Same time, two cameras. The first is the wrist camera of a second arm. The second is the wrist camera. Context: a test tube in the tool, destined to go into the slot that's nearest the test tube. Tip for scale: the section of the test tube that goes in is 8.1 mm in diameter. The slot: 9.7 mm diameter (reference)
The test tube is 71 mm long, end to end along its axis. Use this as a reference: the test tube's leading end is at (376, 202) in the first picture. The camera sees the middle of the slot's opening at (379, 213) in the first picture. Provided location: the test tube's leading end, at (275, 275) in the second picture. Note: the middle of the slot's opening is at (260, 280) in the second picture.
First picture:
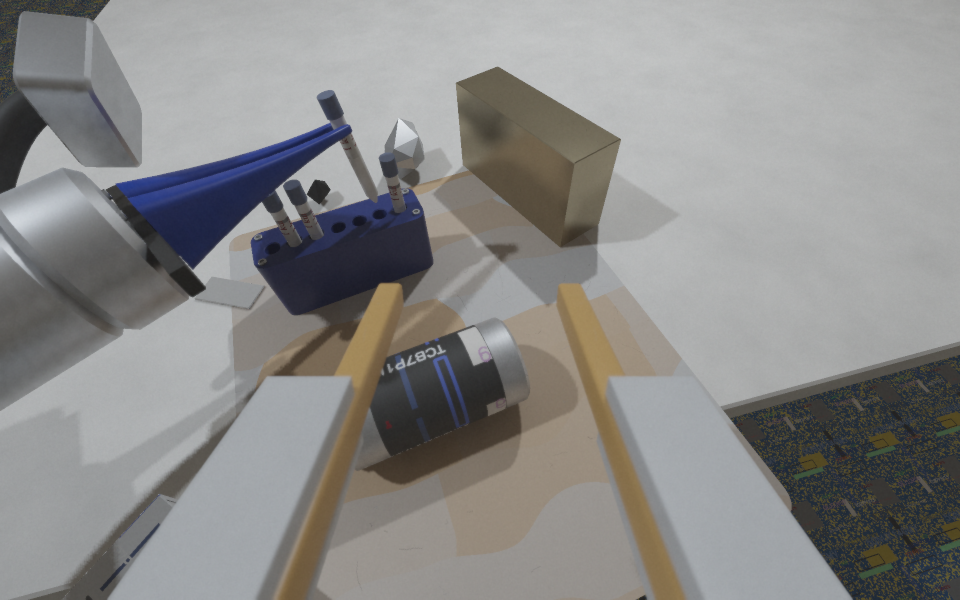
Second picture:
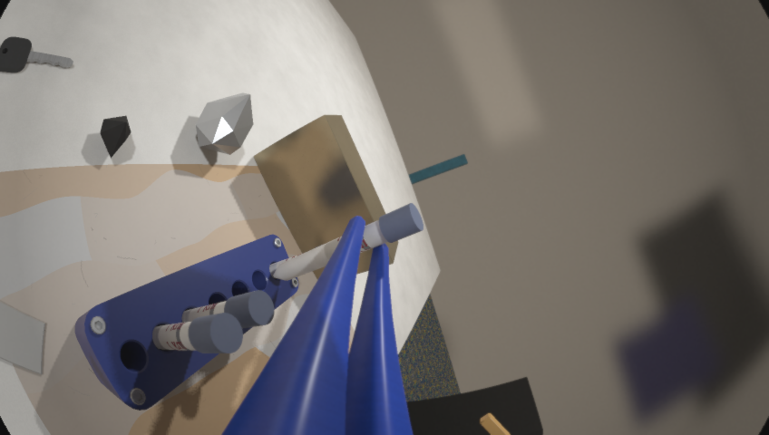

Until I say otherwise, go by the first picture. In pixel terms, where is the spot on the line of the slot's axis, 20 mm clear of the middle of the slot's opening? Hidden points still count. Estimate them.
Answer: (372, 190)

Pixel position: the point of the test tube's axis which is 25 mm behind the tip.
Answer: (360, 169)

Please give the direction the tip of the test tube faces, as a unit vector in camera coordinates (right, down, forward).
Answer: [0.17, 0.60, 0.78]

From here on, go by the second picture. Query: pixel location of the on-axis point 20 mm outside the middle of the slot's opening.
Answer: (290, 271)

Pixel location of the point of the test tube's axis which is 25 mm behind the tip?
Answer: (312, 260)

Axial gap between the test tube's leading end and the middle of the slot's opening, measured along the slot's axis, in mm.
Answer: 10.3 mm

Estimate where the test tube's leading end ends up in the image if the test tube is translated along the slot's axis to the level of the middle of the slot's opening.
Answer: (260, 280)

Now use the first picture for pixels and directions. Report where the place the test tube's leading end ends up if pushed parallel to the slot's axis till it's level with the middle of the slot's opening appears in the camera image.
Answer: (379, 213)

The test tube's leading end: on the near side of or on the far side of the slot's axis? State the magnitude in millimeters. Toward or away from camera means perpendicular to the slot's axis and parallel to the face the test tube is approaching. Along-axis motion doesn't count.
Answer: 0.1 mm to the far side

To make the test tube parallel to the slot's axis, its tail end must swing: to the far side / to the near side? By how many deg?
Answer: 4 deg to the near side

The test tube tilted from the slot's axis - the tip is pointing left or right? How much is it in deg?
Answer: 7 deg right

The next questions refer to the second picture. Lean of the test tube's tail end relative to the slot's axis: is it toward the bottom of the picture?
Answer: No

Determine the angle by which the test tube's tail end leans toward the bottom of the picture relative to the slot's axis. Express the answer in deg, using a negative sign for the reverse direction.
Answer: -3

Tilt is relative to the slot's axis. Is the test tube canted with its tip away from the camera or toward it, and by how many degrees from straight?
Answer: Tip away from the camera, 7°

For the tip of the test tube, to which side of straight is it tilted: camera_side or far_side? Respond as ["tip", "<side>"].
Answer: ["tip", "far_side"]
